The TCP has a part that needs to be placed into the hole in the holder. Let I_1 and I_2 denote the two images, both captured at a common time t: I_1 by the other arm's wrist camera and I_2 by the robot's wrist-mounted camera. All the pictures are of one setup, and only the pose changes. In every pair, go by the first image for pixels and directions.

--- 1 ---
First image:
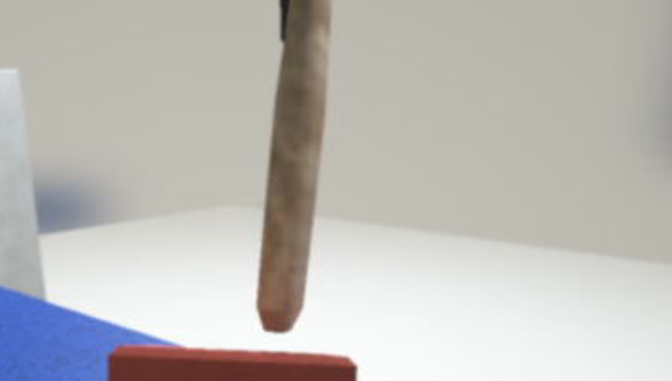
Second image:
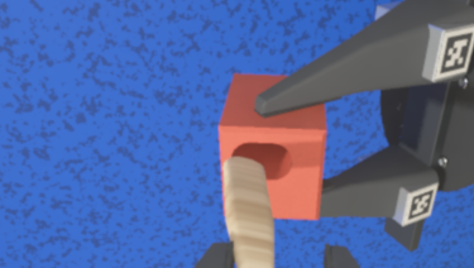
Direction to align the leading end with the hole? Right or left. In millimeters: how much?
left, 0.8 mm

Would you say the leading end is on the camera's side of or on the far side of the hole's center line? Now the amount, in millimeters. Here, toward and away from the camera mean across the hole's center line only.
far side, 5.8 mm

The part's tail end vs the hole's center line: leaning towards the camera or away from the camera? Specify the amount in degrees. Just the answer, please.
towards, 8°

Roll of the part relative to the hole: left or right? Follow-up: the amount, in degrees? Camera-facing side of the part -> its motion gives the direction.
left, 16°

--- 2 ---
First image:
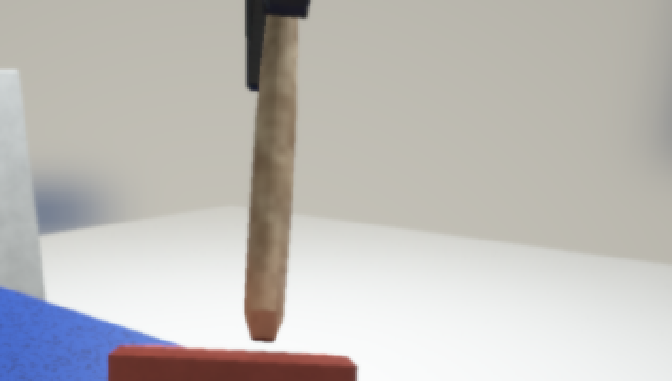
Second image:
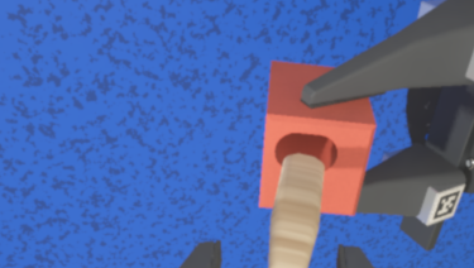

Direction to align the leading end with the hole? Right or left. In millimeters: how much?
right, 1.6 mm

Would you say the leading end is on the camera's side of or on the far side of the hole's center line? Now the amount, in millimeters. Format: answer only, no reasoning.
far side, 0.2 mm

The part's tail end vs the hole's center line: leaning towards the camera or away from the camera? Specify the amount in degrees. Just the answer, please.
away, 6°

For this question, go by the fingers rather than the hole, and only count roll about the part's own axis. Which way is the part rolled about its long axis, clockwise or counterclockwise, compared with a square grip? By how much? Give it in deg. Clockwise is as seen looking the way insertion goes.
clockwise, 8°

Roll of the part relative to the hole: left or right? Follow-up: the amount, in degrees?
left, 4°

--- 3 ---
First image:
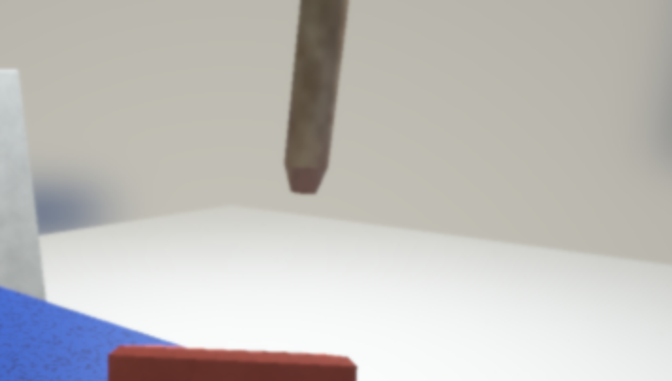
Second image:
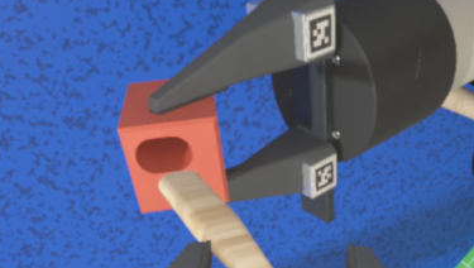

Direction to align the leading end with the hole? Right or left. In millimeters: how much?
left, 3.7 mm

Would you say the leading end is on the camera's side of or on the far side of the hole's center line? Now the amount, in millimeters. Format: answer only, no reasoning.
camera's side, 4.9 mm

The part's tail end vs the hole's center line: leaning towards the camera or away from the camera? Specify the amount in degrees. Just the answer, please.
towards, 19°

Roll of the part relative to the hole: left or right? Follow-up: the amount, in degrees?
left, 5°

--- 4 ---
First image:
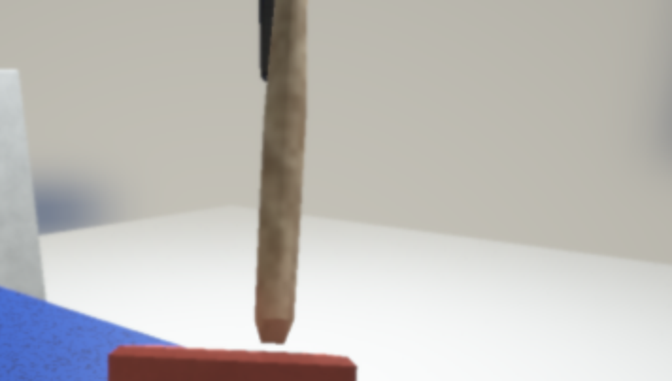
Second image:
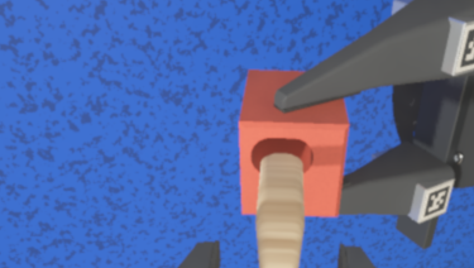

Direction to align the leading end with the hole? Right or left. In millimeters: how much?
0.0 mm

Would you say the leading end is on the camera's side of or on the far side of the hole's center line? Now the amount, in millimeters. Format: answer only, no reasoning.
0.0 mm

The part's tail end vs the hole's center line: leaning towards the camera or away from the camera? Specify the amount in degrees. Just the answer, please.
0°

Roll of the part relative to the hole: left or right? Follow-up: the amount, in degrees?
0°
